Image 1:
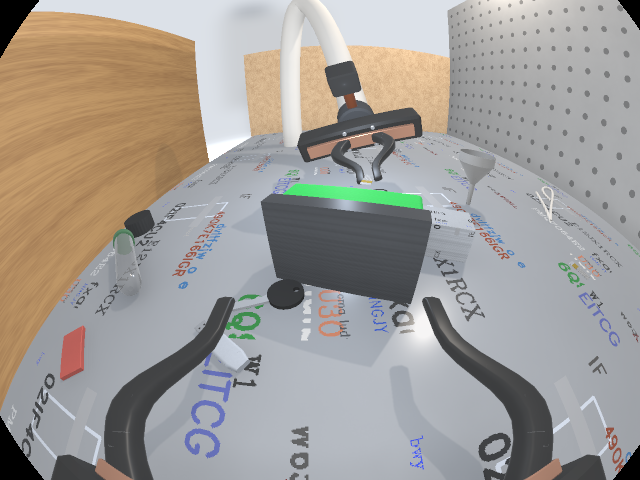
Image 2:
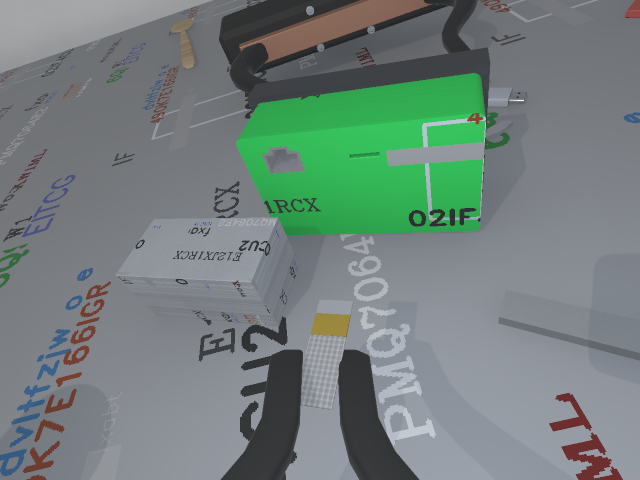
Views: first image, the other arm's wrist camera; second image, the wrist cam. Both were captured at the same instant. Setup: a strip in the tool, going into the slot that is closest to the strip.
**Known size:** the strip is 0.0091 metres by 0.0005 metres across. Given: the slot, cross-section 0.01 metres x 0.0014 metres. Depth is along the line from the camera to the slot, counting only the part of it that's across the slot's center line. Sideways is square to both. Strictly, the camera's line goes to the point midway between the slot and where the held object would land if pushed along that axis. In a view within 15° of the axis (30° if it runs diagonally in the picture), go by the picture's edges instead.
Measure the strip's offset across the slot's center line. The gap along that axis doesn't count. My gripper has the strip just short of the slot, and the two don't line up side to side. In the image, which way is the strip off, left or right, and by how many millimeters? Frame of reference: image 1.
Right, 3.4 mm
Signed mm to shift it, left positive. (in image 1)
3.4 mm
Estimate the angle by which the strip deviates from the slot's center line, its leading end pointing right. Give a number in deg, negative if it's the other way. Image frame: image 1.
-1
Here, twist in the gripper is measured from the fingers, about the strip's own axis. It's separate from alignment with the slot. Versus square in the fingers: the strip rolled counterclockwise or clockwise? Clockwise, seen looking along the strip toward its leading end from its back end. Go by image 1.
Counterclockwise
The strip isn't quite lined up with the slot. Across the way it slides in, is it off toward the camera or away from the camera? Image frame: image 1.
away
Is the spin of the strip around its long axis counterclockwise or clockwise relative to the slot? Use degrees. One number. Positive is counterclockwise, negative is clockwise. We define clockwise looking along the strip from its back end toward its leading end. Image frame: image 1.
1
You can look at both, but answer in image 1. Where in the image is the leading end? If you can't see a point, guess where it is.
[365, 184]
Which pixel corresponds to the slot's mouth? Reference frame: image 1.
[348, 204]
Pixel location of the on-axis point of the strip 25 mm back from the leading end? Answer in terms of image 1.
[370, 175]
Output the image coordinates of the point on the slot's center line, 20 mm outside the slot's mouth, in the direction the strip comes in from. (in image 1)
[355, 192]
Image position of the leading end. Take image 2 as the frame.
[336, 300]
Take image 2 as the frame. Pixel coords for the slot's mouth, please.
[364, 155]
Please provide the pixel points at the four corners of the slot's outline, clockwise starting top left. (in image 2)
[349, 155], [378, 152], [379, 156], [350, 158]
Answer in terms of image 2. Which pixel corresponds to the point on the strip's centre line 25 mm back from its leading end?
[314, 397]
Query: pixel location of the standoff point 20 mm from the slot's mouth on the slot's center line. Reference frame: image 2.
[355, 196]
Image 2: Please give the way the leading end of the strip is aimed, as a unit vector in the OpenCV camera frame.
[0.22, -0.75, 0.62]
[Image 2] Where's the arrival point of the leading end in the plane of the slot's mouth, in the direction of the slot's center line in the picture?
[363, 169]
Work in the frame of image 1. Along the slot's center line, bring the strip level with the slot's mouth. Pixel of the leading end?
[350, 212]
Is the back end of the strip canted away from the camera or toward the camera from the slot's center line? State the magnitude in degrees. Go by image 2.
Away, 1°
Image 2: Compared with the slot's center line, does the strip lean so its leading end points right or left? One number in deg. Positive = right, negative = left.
1
